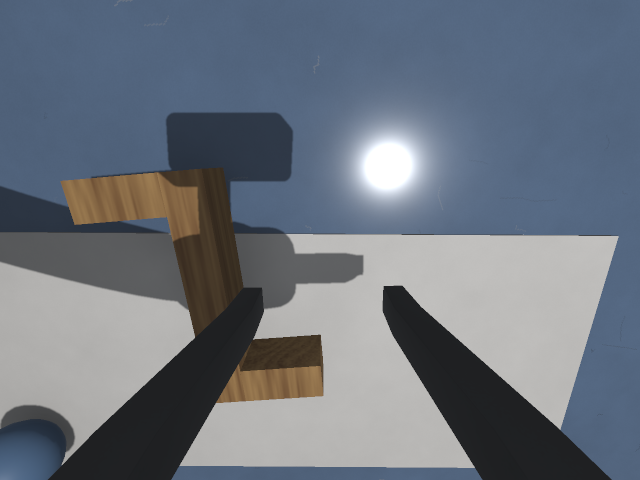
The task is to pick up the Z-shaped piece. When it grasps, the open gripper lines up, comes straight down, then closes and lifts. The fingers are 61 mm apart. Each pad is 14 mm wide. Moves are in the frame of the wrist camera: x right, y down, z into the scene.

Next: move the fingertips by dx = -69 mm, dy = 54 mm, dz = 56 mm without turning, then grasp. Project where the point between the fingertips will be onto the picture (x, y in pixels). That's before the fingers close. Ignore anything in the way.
[224, 359]

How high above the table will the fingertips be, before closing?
12 mm

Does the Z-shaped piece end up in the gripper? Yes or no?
No

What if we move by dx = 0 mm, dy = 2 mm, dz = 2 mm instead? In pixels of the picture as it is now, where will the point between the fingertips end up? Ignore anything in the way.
[322, 302]

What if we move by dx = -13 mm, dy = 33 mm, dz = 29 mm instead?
[300, 342]
